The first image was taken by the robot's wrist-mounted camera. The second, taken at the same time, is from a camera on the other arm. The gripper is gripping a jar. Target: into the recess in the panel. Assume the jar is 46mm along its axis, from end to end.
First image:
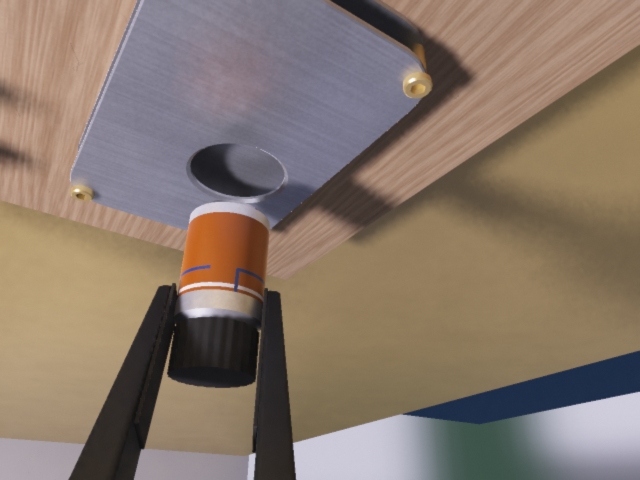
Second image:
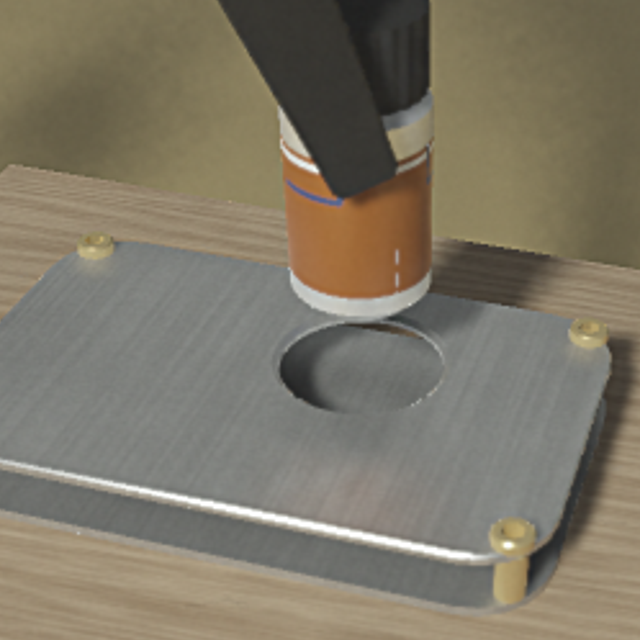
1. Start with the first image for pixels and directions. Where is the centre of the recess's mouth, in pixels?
(237,175)
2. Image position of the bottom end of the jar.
(231,217)
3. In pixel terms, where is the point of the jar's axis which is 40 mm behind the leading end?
(214,352)
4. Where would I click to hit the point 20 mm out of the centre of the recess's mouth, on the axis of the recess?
(231,233)
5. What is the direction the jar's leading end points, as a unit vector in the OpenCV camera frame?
[0.02, -0.88, 0.48]
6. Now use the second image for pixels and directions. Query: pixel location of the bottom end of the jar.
(361,287)
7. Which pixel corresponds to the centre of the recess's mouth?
(361,359)
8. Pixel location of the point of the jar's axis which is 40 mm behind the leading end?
(354,46)
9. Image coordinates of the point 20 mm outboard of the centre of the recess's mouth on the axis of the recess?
(358,257)
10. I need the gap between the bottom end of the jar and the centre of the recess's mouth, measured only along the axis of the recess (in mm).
15 mm
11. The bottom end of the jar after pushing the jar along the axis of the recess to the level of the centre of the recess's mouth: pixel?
(363,361)
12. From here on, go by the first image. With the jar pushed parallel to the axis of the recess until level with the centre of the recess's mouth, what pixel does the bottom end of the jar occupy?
(235,176)
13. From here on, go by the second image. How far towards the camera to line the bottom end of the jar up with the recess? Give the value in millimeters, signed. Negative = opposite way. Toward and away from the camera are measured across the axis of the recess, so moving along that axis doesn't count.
-1
